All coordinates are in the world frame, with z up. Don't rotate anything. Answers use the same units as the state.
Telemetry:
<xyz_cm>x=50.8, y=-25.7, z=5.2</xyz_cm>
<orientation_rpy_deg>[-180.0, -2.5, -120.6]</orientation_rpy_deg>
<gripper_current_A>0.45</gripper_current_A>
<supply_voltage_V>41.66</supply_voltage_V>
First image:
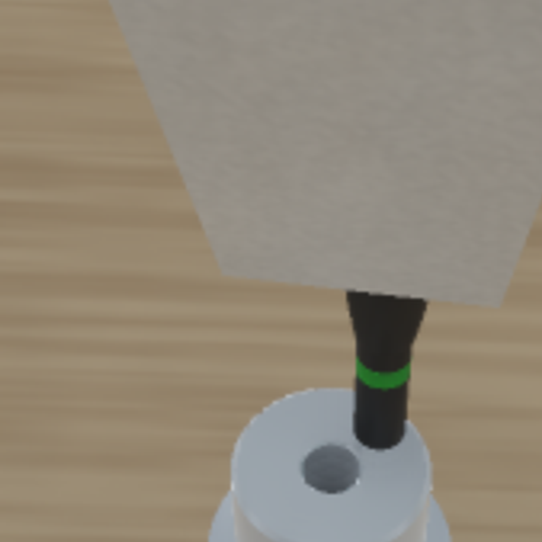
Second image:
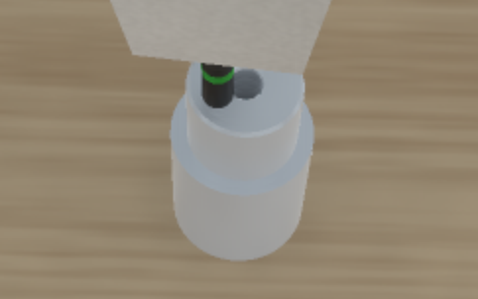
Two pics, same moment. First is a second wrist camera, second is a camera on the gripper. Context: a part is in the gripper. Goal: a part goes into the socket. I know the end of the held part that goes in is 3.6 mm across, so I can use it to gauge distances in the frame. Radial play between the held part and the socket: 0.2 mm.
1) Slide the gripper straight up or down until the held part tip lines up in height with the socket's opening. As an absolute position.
x=50.8, y=-25.7, z=5.1
